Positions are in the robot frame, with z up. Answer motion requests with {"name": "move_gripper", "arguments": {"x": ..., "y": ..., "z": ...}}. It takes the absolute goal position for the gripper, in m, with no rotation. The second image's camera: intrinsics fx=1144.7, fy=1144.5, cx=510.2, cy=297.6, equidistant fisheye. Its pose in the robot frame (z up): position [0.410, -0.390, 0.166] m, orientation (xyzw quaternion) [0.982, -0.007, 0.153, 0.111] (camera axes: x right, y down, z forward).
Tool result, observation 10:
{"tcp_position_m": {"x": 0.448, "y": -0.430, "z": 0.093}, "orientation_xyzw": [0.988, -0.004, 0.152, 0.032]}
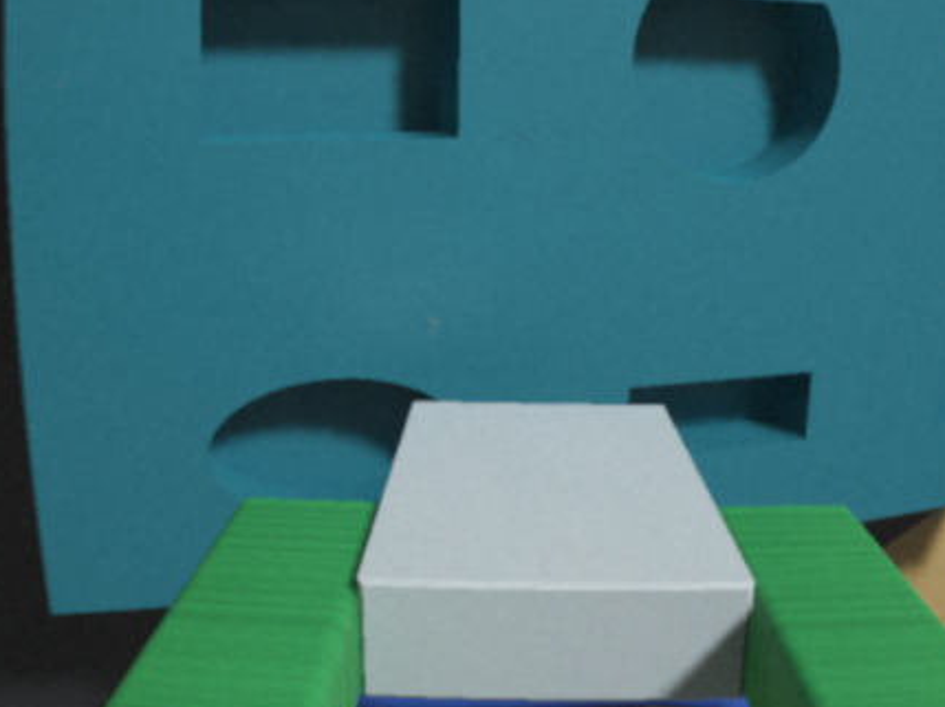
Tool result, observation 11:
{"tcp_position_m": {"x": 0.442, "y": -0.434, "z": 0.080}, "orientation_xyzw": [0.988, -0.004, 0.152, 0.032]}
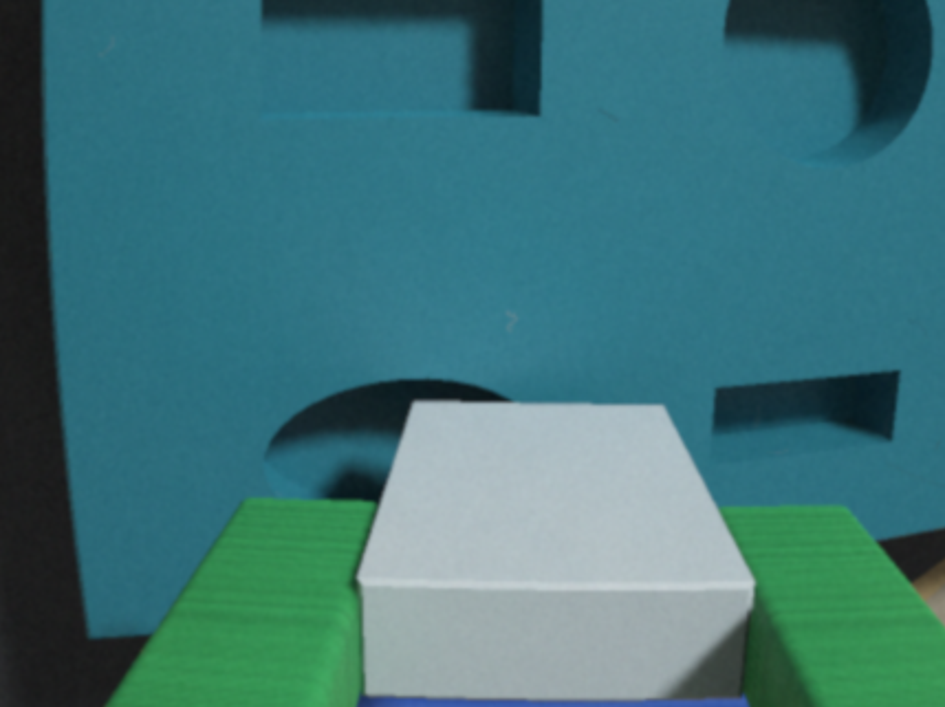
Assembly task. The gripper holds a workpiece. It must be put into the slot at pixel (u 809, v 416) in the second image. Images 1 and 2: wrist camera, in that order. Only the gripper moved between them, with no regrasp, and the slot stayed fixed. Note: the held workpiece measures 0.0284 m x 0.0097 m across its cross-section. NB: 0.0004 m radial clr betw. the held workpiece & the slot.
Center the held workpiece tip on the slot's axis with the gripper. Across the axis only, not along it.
{"name": "move_gripper", "arguments": {"x": 0.482, "y": -0.436, "z": 0.080}}
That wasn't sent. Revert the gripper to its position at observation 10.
{"name": "move_gripper", "arguments": {"x": 0.448, "y": -0.430, "z": 0.093}}
